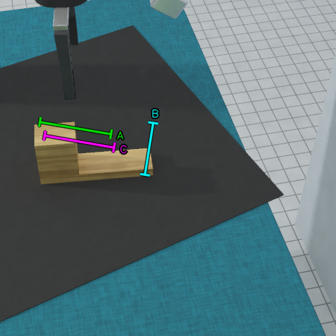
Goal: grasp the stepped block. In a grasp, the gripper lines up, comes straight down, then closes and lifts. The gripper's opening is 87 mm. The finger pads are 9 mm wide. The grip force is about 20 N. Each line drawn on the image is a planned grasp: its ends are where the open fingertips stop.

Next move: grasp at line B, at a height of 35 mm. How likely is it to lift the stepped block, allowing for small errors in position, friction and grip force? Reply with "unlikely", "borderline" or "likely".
unlikely
